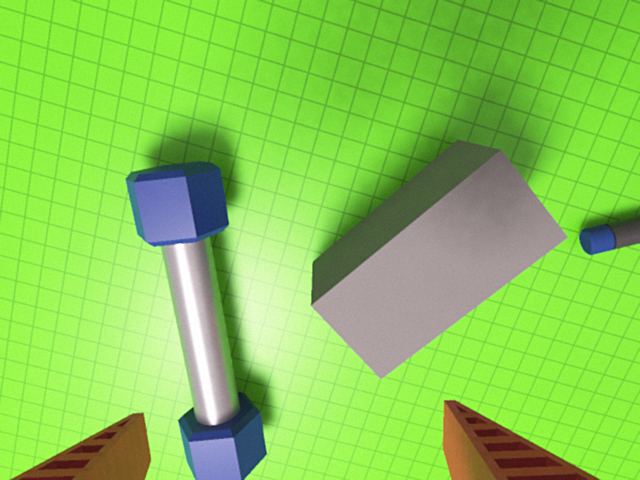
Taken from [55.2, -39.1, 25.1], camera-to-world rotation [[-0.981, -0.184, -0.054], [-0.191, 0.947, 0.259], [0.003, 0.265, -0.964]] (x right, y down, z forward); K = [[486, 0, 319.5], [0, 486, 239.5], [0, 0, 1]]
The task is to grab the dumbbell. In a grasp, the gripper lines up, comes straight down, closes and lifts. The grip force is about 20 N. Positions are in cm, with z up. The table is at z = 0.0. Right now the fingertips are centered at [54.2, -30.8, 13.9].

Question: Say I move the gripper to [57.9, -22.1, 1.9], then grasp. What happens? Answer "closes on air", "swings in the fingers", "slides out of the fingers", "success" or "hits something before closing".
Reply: swings in the fingers

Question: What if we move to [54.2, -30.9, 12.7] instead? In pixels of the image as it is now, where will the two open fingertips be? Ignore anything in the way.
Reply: [162, 405] and [432, 394]

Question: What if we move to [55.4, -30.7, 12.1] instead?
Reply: [128, 393] and [388, 382]
